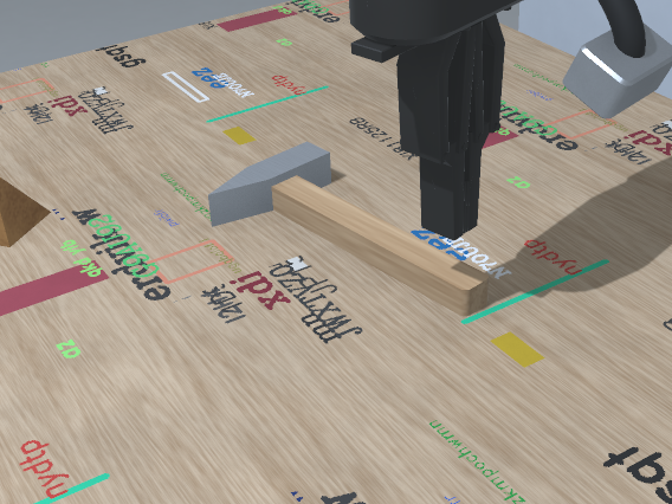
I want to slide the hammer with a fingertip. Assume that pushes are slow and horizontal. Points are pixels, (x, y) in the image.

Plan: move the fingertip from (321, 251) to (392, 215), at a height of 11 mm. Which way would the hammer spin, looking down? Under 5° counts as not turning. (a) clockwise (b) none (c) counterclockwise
c
